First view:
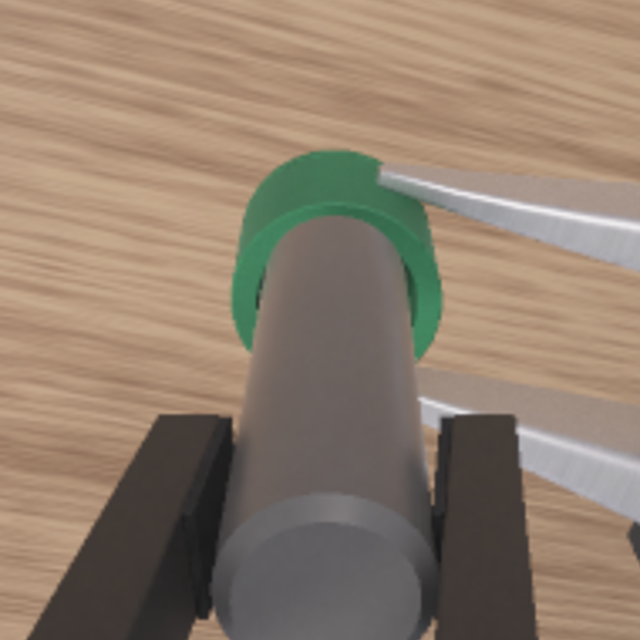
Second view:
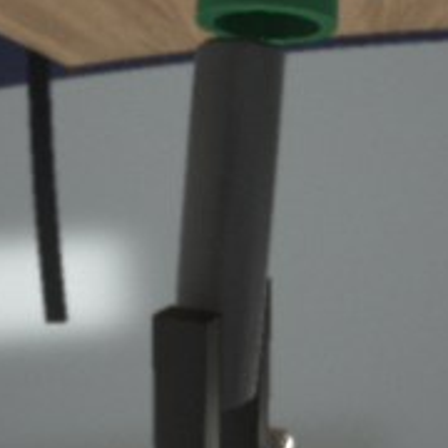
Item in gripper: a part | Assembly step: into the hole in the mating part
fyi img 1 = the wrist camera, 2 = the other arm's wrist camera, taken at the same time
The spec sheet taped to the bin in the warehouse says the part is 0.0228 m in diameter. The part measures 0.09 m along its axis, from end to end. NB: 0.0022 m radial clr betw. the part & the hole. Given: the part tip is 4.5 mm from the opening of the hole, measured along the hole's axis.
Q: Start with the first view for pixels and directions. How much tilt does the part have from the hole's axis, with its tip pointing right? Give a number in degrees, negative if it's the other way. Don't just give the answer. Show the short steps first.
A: Tip at (336, 279)
50 mm back along its center line: (332, 417)
If it were straight, that would be at (337, 429)
The difference has a component of 5.6 px left
At about 7.89 px/mm, that's 5.6 / 7.89 = 0.7 mm
Its back end leans asin(0.7 / 50) = 1° that way, so its tip points right
So: 1
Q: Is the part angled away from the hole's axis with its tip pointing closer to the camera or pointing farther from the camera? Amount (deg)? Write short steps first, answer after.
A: If it were straight, the part would be seen about 23° from end-on
It's seen about 21° from end-on
Its back end leans 23 - 21 = 2° closer to the camera, so its tip points farther from the camera
So: 2° farther
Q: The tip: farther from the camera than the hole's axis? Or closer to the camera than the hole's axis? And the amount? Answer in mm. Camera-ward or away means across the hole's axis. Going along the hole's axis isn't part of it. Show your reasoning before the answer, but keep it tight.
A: The first view: tip at (336, 279), hole at (337, 304)
The second view: tip at (241, 44), hole at (266, 26)
Let g be the gap along the axis, d the offset away from the first view's camera, and s the offset to the right in the first view
s ≈ -0.2 mm
In the first view it looks -4.1 mm out along the axis: 0.4 g + 0.92 d = -4.1
In the second view it looks 4.9 mm out along the axis: 0.96 g - 0.08 d - 0.25 s = 4.9
Solving: g = 4.5 mm, d = -6.4 mm
So: 6.4 mm closer
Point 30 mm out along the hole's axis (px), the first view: (339, 386)
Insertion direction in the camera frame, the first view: [-0.12, -0.47, 0.87]
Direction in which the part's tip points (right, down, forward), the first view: [-0.11, -0.44, 0.89]
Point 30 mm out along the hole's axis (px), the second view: (260, 146)
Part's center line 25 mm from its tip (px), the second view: (233, 143)
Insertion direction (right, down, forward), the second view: [0.06, -1.00, 0.01]
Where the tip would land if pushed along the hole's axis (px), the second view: (242, 27)
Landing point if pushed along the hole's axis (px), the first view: (336, 268)
